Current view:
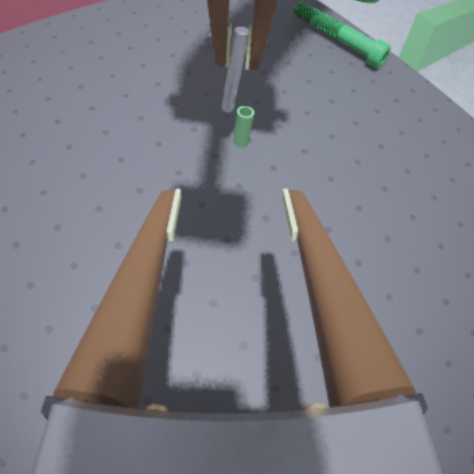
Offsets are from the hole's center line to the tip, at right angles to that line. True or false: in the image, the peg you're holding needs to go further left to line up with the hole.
False
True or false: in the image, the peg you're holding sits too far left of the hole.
True
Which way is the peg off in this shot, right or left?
It's off to the left.
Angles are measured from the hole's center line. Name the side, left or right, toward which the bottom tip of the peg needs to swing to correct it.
right
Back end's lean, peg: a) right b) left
a
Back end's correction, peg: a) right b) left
b
